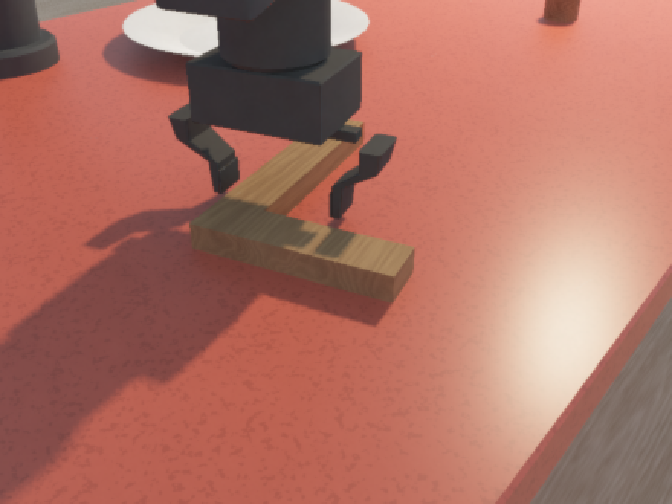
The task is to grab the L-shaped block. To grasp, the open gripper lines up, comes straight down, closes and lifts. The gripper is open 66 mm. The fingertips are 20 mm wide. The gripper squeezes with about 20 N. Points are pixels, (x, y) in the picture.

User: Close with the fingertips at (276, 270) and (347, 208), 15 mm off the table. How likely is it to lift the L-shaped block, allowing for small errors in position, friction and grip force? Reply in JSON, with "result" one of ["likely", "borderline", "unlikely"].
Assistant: {"result": "borderline"}
